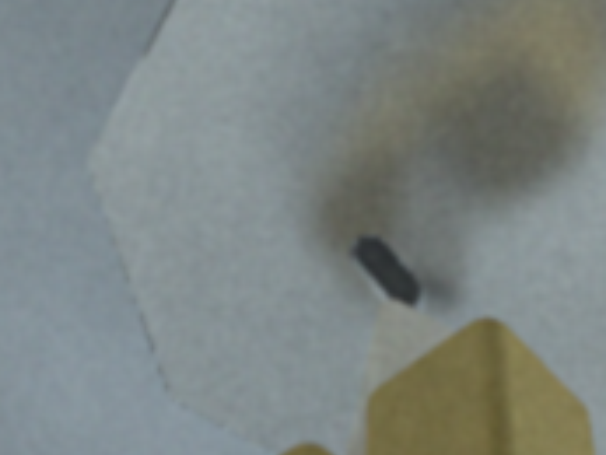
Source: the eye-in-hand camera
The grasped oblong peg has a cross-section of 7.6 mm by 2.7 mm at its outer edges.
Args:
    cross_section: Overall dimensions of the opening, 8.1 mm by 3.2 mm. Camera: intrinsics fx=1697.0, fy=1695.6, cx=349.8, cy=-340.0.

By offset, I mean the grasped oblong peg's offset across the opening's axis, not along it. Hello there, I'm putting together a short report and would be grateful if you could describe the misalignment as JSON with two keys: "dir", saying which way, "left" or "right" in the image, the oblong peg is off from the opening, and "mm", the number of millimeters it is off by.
{"dir": "right", "mm": 4}

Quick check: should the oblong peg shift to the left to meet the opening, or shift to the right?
It should shift to the left.

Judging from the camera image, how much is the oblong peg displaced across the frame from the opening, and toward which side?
4 mm toward the right

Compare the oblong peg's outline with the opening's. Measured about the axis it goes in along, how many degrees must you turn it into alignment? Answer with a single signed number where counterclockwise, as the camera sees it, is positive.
-24 degrees

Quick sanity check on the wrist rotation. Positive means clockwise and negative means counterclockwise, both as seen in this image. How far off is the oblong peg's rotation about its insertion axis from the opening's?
-24°

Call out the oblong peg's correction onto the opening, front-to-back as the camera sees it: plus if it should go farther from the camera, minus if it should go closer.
-2 mm
